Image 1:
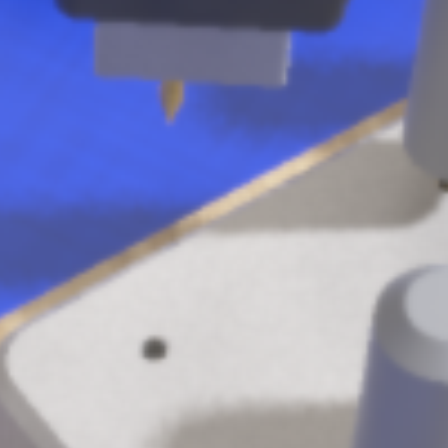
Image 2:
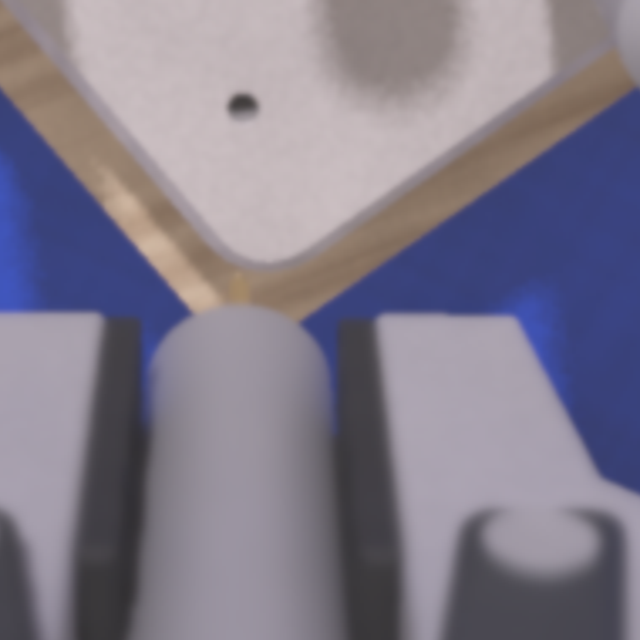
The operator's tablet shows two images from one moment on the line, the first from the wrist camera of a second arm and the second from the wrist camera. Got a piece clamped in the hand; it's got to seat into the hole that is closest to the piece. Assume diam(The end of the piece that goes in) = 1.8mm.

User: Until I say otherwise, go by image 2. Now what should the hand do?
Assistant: It's lined up and straight, so slide it straight in.
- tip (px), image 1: (169, 121)
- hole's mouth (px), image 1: (153, 347)
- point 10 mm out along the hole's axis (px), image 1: (158, 276)
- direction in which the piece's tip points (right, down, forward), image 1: [0.00, 0.54, 0.84]
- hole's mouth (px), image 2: (243, 109)
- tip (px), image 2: (239, 275)
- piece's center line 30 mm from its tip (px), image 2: (238, 530)
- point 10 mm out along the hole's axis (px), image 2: (243, 159)
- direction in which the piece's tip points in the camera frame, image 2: [0.00, -0.33, 0.94]
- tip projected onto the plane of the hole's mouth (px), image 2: (240, 108)
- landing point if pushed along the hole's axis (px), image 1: (154, 346)
